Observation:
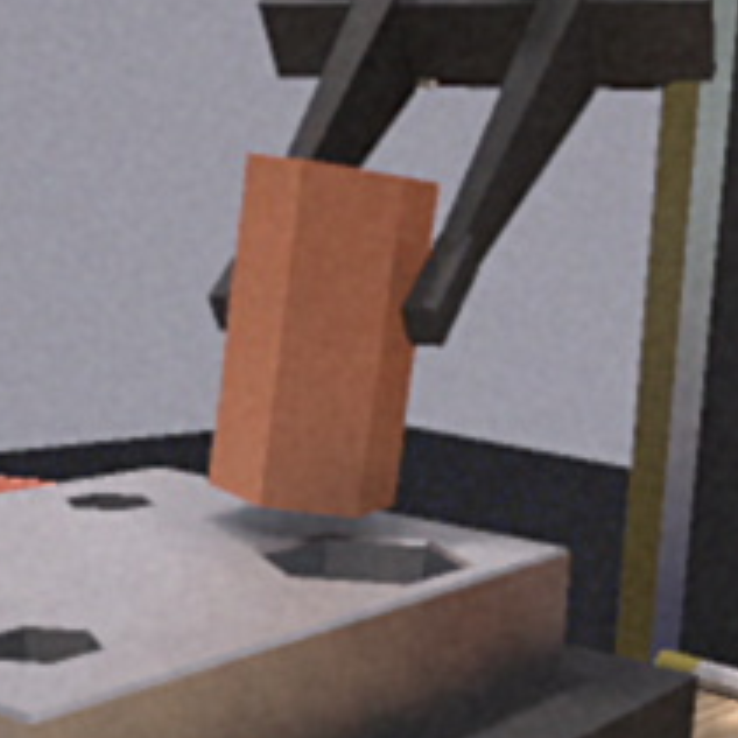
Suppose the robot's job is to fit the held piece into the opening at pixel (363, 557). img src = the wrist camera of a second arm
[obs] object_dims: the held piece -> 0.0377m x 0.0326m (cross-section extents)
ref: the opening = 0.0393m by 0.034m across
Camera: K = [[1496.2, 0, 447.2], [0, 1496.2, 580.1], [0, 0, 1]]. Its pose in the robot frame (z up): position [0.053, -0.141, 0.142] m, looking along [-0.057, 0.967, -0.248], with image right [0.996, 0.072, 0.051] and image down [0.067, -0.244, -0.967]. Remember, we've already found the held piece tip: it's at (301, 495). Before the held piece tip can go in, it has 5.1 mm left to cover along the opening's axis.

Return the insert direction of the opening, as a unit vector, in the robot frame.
[0.00, 0.00, -1.00]

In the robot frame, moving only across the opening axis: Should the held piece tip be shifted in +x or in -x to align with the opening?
+x

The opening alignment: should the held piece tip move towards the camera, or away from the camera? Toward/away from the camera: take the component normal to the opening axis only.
Towards

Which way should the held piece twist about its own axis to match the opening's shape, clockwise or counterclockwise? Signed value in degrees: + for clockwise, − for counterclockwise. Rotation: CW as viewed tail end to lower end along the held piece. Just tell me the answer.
15

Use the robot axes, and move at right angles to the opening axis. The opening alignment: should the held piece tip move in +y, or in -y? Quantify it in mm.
Unclear from this view: probably between 38.0 mm -y and 28.0 mm -y. A closer look or another angle would help.

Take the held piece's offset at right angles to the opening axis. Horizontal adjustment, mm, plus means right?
12.3 mm

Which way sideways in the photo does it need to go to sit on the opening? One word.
right

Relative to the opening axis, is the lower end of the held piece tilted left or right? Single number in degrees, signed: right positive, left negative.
-6

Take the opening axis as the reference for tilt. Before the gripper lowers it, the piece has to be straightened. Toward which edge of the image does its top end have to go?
Left

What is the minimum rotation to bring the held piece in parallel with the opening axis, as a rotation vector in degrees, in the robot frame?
[1, -6, 0]

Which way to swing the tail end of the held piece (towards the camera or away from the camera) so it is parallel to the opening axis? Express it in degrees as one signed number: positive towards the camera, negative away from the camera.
0

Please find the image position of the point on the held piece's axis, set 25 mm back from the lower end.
(317, 372)

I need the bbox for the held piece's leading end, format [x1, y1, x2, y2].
[213, 475, 388, 516]

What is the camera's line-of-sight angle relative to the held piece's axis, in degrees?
79 degrees

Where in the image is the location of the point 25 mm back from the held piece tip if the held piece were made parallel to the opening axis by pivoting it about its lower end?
(305, 371)

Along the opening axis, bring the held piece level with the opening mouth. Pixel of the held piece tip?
(300, 519)
